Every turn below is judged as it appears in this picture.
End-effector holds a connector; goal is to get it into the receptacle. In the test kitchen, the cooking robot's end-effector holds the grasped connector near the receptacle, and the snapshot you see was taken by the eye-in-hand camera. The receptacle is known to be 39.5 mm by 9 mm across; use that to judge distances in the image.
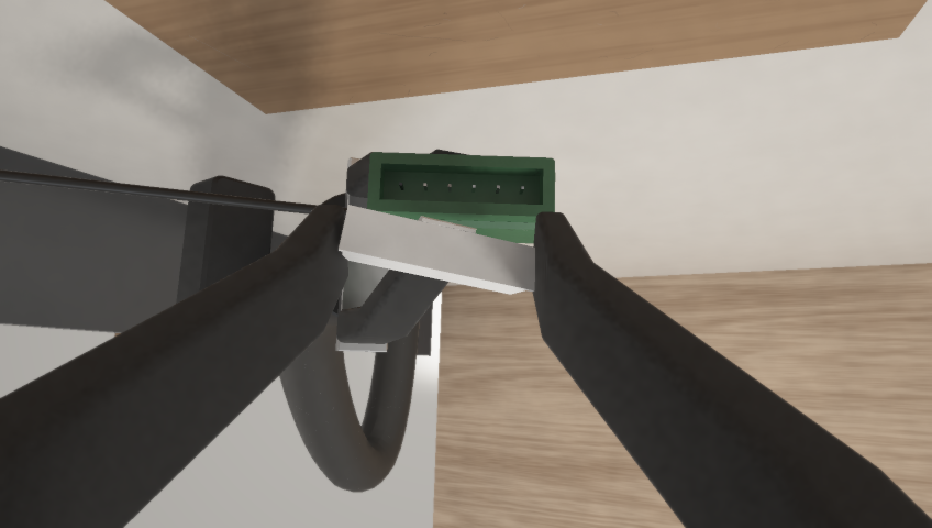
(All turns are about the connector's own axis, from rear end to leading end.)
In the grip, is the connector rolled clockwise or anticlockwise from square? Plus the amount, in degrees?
9° clockwise
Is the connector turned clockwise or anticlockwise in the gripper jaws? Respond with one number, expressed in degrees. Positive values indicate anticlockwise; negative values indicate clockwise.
-9
